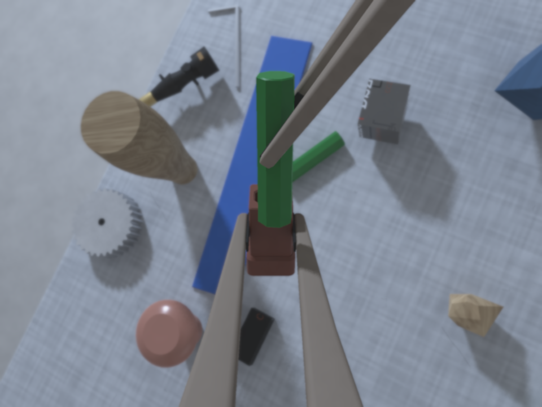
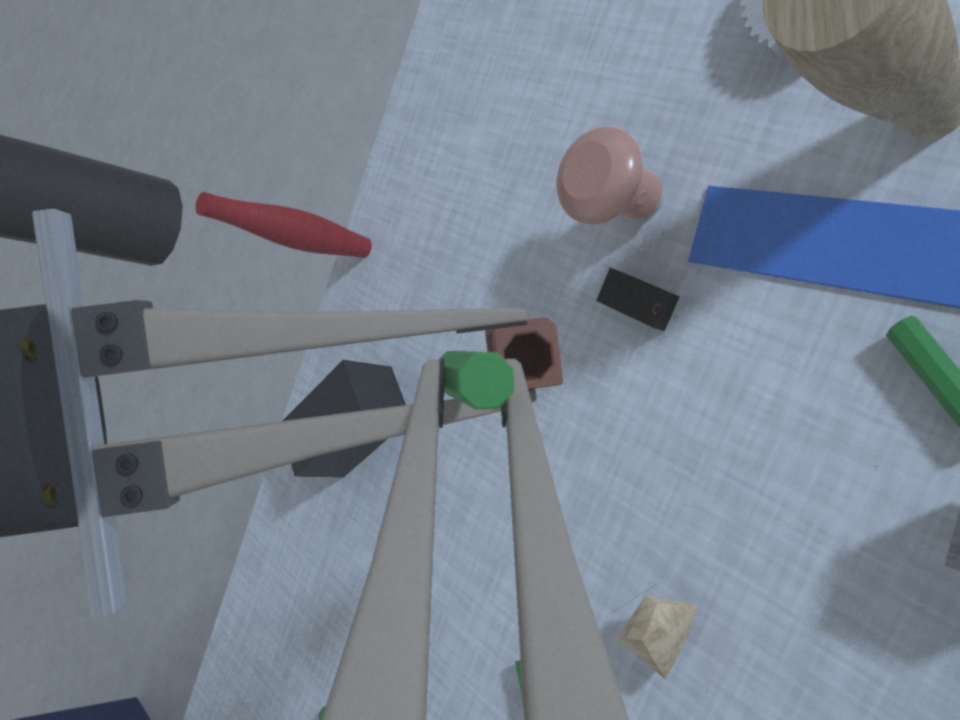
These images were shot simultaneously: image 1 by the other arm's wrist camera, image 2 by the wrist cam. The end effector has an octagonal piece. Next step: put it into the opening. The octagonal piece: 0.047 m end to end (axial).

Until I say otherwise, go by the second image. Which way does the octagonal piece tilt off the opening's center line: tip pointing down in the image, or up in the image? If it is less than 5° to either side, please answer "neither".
neither
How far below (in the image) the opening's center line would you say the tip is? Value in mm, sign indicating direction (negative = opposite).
3.6
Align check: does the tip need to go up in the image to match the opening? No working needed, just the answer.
yes
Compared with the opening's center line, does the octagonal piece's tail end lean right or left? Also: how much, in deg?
right, 8.0°
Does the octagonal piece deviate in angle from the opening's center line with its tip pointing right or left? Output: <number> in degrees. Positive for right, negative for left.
-8.0
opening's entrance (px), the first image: (271, 195)
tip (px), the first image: (275, 219)
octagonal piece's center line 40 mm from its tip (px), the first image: (275, 99)
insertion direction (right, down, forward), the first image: [0.00, 0.81, 0.59]
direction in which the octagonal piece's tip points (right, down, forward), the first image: [0.00, 0.88, 0.47]
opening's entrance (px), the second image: (528, 357)
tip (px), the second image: (455, 372)
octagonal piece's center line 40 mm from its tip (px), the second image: (480, 379)
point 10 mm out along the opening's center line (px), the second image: (531, 358)
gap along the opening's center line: 3.0 mm
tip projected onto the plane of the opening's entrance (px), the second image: (456, 371)
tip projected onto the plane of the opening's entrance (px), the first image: (275, 226)
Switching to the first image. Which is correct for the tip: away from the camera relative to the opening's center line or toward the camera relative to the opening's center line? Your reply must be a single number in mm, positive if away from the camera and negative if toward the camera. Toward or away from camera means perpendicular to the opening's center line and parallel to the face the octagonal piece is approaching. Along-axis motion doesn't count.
-18.0
